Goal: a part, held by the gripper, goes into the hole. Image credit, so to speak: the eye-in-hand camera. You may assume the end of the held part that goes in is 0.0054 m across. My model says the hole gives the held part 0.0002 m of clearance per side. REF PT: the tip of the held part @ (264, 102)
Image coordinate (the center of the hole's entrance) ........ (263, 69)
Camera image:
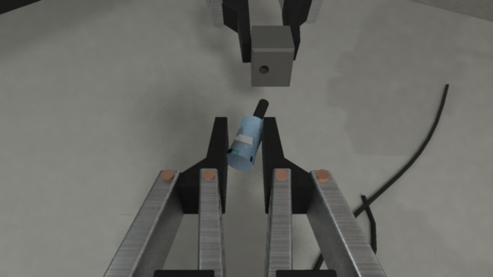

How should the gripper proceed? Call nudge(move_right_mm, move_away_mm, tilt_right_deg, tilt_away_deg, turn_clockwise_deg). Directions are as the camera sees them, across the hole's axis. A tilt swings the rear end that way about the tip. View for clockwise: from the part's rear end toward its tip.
nudge(1.2, -2.6, 21, -7, 0)

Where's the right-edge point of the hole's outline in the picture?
(268, 69)

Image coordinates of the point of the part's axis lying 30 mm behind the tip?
(244, 148)

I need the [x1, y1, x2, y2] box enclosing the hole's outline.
[258, 65, 268, 74]

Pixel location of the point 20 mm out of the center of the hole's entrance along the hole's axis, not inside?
(265, 91)

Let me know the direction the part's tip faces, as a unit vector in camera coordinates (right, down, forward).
[0.34, -0.78, 0.53]

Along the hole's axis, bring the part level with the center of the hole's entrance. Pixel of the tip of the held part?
(262, 73)

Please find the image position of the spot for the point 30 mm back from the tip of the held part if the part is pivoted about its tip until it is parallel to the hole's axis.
(267, 145)

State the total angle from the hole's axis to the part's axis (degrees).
22 deg
